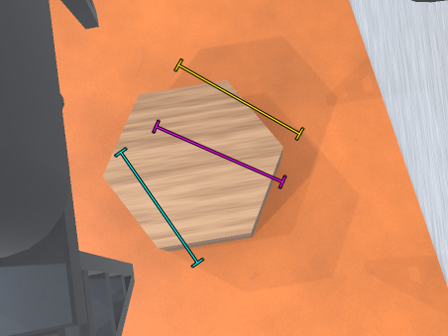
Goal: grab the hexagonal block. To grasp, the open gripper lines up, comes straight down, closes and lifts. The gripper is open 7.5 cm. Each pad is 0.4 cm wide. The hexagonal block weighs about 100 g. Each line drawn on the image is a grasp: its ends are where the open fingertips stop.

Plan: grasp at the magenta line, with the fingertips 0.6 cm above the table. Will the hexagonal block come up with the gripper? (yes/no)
no
